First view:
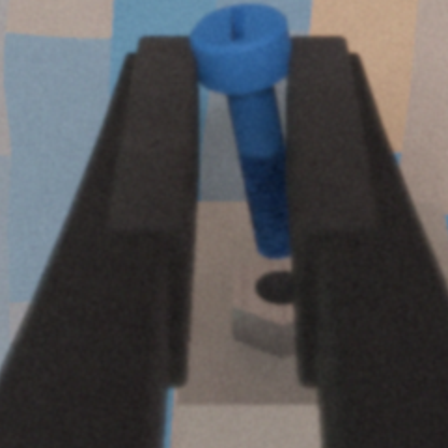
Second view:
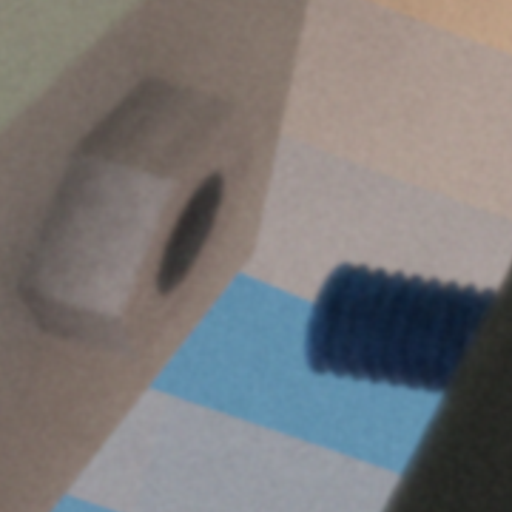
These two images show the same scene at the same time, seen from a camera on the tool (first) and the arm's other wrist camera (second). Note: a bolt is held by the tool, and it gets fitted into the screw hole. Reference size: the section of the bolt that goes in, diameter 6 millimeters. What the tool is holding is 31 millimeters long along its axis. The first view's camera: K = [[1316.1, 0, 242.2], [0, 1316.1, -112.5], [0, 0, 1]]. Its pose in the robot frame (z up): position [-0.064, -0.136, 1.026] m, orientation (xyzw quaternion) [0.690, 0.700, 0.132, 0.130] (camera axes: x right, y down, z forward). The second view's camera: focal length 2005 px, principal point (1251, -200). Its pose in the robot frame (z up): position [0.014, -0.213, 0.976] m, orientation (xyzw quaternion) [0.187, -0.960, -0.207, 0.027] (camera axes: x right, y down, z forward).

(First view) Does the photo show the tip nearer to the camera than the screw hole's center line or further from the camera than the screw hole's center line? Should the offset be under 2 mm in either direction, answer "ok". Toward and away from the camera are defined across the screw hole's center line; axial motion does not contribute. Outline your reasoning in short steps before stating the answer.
The first view: tip at (280, 245), screw hole at (281, 287)
The second view: tip at (327, 316), screw hole at (191, 232)
Let g be the gap along the axis, d the offset away from the first view's camera, and s the offset to the right in the first view
s ≈ -0.2 mm
In the first view it looks 4.9 mm out along the axis: 0.79 g + 0.62 d = 4.9
In the second view it looks 2.0 mm across the axis (down is positive): -0.66 d + 0.75 s = 2.0
Solving: g = 8.8 mm, d = -3.3 mm
=> Nearer
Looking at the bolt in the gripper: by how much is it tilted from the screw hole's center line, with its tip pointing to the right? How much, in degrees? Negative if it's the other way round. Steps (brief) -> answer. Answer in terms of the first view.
Tip at (280, 245)
30 mm back along its center line: (239, 32)
If it were straight, that would be at (282, 28)
The difference has a component of 43.8 px to the left
At about 8.69 px/mm, that's 43.8 / 8.69 = 5.0 mm
Its rear end leans asin(5.0 / 30) = 10° that way, so its tip points to the right
=> 10
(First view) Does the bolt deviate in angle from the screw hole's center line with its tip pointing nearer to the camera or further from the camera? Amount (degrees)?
0°
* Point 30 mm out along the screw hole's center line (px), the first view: (284, 81)
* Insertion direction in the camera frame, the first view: [0.00, 0.93, 0.36]
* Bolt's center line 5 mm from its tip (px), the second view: (421, 332)
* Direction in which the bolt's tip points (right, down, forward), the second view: [-0.98, -0.19, -0.05]
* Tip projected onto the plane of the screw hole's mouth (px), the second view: (160, 264)
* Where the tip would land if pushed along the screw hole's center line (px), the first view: (279, 304)
